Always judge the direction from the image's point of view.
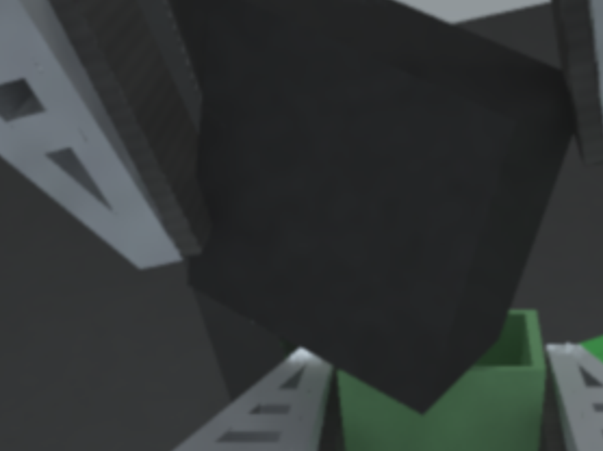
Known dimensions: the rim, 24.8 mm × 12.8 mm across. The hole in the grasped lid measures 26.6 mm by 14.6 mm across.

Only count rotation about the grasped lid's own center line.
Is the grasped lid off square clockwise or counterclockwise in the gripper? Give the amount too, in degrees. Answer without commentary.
clockwise, 28°
